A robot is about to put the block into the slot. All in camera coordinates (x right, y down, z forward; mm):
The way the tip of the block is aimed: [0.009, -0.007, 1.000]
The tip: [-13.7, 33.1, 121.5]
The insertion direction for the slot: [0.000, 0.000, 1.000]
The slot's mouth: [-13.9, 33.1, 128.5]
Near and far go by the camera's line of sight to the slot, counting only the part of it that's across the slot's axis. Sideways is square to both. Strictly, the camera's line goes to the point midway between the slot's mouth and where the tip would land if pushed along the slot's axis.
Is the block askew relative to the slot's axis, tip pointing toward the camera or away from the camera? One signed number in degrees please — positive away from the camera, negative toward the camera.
-1
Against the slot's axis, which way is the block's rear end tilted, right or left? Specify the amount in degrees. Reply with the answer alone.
0°
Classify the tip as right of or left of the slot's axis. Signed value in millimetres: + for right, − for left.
0.2
